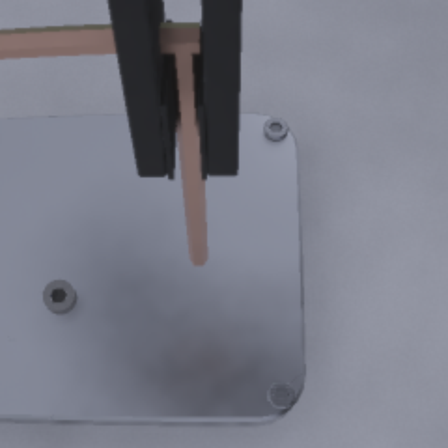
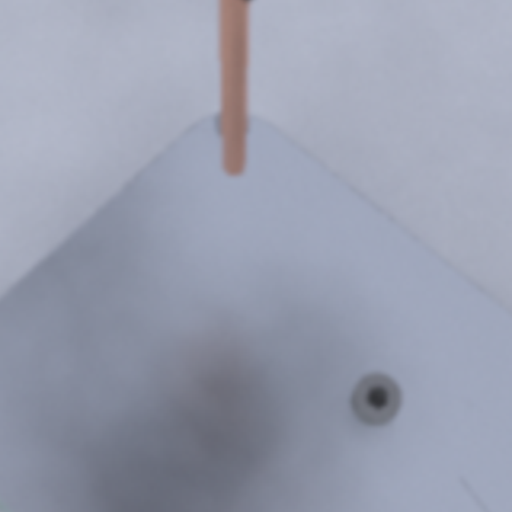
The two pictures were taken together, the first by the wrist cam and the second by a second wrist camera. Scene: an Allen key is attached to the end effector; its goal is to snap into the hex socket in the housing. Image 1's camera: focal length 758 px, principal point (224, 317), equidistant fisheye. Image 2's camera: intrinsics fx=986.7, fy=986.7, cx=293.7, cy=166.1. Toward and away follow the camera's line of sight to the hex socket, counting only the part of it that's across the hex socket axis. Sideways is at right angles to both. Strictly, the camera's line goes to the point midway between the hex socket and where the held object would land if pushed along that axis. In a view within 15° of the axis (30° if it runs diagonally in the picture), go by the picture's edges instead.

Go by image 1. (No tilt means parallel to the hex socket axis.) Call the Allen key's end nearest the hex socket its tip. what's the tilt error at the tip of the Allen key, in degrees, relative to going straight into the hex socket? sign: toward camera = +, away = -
+3°
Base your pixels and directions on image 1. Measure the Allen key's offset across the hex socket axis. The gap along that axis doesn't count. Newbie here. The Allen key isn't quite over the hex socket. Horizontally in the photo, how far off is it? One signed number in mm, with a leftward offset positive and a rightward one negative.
-28.2 mm
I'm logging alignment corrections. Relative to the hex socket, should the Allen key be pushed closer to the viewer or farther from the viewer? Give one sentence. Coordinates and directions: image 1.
It should be pushed farther from the viewer.
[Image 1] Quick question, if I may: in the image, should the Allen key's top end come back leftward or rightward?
It should come back 2° leftward.
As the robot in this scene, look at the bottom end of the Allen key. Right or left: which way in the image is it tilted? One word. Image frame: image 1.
left
